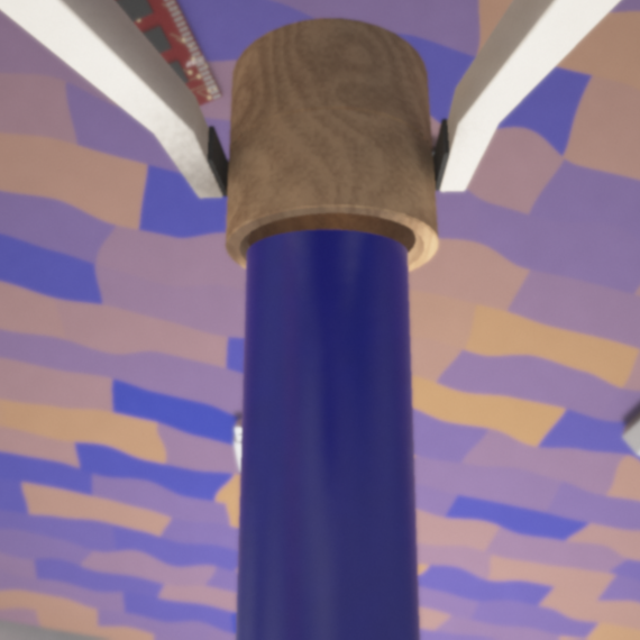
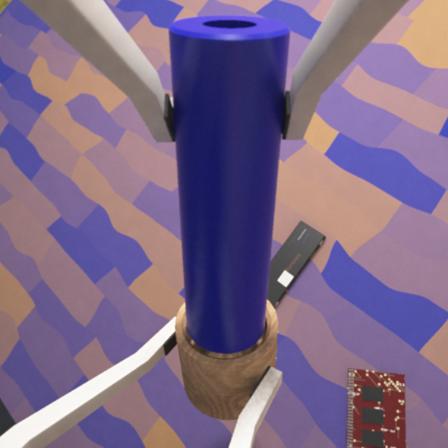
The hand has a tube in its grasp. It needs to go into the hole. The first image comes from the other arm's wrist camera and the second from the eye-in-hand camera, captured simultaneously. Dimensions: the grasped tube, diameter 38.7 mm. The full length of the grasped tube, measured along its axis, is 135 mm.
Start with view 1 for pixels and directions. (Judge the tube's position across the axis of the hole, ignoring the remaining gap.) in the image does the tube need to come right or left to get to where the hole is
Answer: right
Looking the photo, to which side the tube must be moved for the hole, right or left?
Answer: Right
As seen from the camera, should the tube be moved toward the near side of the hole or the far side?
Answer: far
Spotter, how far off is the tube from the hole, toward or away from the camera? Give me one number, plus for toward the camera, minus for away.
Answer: +2.0 mm
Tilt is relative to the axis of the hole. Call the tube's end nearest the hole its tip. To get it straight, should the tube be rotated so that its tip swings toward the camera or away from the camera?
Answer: Away from the camera
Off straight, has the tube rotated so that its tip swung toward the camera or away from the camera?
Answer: Toward the camera
